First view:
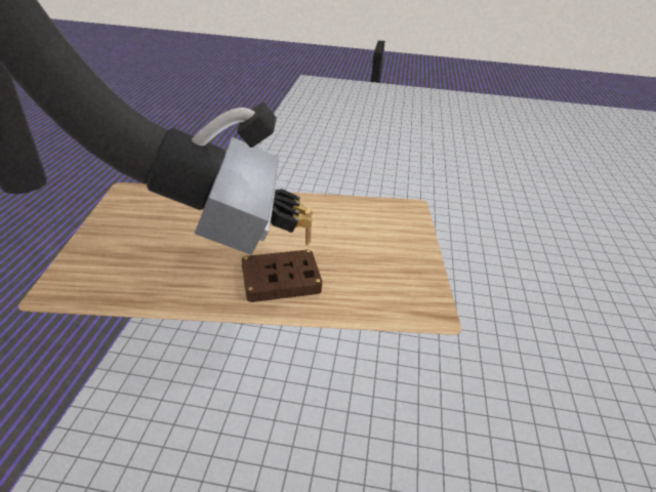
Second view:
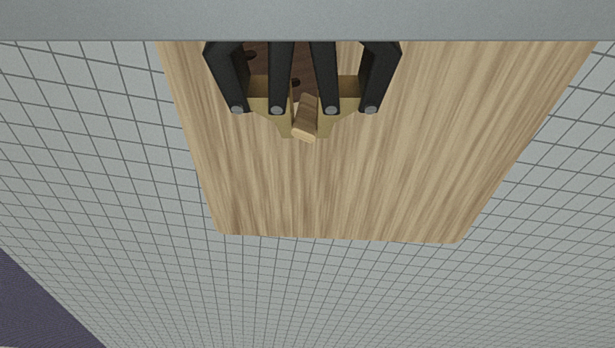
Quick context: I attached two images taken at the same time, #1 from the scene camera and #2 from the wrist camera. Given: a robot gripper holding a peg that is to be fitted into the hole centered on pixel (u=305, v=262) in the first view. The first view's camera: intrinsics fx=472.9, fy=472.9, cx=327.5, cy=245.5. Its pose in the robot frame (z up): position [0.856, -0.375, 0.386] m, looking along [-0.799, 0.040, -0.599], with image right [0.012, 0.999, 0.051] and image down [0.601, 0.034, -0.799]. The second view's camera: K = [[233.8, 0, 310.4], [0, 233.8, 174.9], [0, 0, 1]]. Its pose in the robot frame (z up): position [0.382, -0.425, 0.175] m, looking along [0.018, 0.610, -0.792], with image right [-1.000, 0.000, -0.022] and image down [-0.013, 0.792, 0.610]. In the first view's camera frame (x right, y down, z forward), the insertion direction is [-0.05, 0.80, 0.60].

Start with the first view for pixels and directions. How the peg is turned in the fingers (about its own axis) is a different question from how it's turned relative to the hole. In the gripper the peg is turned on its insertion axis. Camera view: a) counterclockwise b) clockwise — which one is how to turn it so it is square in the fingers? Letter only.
a
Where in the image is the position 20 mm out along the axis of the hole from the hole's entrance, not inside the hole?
(305, 249)
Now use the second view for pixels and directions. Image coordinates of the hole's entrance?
(291, 83)
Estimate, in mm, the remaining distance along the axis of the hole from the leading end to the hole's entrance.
21.3 mm
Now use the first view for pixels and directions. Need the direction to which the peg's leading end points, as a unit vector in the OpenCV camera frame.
[-0.04, 0.78, 0.62]
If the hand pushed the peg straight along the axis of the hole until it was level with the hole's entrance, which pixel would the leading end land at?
(307, 256)
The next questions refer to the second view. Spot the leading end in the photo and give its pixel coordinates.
(309, 98)
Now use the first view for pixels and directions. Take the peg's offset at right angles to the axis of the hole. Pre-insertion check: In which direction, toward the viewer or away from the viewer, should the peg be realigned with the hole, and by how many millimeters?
Toward the viewer, 12.9 mm
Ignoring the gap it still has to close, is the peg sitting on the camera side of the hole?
No
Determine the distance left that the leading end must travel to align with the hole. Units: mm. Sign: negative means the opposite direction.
2.5
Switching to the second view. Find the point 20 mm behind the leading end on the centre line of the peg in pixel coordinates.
(307, 111)
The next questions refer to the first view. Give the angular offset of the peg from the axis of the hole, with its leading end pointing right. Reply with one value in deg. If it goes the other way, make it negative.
1
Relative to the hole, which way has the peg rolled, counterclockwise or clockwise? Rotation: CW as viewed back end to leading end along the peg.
Clockwise
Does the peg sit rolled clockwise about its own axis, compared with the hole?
Yes
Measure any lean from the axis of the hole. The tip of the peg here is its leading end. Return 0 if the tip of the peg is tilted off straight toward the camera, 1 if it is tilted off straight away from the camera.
1
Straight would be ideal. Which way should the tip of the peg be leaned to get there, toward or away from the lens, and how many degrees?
Toward the lens, 2°
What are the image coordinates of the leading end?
(308, 242)
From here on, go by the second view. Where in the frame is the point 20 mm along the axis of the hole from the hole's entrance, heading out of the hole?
(288, 93)
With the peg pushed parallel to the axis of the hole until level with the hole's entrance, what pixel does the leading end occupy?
(310, 87)
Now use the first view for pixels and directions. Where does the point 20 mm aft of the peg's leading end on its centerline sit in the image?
(308, 229)
